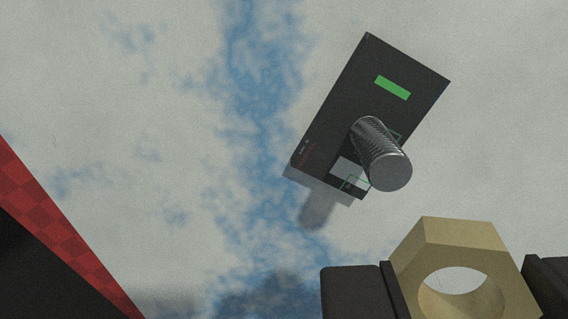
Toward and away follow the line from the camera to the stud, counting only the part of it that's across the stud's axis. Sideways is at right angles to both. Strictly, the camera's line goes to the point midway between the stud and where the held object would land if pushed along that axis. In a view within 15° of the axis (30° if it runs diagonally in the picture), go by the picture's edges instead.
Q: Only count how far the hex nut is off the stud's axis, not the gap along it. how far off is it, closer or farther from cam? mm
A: farther, 7 mm
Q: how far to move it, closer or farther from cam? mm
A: closer, 7 mm
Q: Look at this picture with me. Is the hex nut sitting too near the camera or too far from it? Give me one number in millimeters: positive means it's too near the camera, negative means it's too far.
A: -7 mm
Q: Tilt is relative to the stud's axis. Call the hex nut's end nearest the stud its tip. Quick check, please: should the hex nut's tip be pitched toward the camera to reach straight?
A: Yes
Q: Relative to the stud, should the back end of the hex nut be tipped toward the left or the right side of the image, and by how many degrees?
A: Toward the right side, 9 degrees
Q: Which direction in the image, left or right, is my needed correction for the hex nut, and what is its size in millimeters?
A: Left, 2 mm
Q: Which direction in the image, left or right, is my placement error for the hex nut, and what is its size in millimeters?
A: Right, 2 mm
